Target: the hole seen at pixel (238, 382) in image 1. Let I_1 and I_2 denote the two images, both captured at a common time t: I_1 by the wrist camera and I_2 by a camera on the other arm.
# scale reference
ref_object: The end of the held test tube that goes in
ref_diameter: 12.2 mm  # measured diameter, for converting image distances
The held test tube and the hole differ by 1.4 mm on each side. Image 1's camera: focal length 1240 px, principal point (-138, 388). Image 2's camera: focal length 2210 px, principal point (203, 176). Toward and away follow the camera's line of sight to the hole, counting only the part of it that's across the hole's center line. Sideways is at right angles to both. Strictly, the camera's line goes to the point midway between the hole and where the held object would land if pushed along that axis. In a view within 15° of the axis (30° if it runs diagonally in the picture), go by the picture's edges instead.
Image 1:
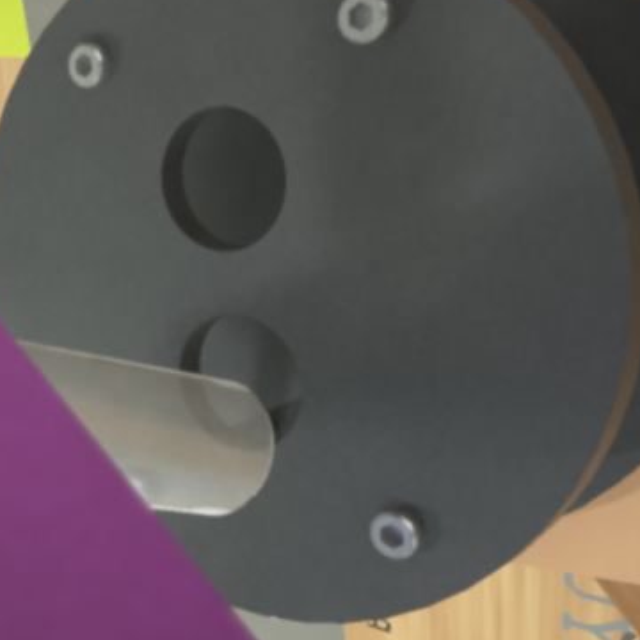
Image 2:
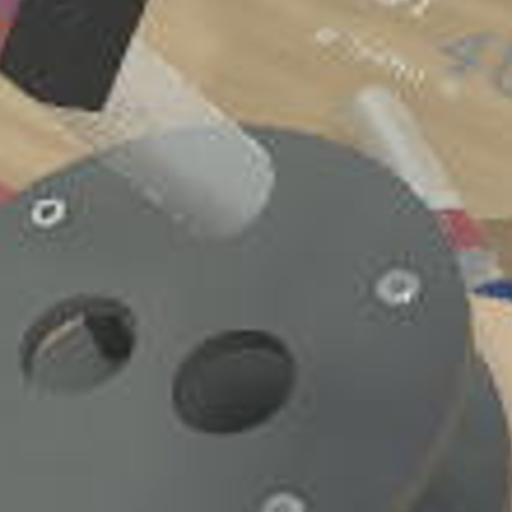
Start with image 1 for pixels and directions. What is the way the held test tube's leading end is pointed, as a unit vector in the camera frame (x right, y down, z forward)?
[0.86, 0.13, 0.50]

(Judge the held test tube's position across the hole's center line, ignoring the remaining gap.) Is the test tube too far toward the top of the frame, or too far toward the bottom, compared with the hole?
Too far toward the bottom

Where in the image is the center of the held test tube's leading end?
(225, 448)

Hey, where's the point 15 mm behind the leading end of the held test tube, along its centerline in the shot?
(99, 429)

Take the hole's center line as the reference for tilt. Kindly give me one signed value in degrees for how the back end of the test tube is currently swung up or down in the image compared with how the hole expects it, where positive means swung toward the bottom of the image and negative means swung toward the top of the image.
-23°

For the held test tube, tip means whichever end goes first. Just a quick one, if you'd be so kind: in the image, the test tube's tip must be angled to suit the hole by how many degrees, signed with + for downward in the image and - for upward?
-23°

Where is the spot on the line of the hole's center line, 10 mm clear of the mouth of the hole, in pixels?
(181, 405)

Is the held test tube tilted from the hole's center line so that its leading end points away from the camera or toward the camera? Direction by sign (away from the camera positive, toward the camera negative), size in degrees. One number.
-1

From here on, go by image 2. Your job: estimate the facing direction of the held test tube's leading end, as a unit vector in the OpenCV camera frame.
[0.63, 0.53, 0.57]

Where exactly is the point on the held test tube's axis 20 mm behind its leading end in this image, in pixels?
(120, 98)

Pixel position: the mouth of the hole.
(232, 381)

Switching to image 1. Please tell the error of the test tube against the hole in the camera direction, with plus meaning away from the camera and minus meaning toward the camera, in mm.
-10.4 mm

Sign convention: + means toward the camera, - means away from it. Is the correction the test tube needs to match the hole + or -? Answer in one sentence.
The correction is -.

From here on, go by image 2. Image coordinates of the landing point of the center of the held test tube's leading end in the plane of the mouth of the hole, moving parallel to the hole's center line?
(280, 304)

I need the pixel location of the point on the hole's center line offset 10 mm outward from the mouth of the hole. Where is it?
(209, 329)

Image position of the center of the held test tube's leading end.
(235, 197)

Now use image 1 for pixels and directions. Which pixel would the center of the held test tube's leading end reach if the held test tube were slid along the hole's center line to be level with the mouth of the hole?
(340, 396)

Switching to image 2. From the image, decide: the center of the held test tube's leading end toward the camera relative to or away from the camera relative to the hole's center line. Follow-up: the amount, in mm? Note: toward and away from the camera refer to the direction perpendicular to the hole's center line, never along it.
Away, 7.9 mm

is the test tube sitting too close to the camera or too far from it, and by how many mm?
too far from the camera, 7.9 mm
